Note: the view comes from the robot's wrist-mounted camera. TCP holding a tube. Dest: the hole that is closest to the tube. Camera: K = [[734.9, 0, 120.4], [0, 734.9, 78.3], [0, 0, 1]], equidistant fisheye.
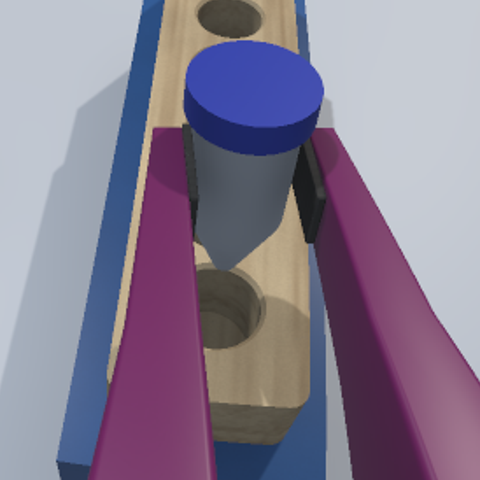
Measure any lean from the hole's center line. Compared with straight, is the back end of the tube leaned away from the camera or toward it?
Away from the camera
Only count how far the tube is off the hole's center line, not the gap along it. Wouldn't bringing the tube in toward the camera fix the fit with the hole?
Yes
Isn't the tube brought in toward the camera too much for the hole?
No
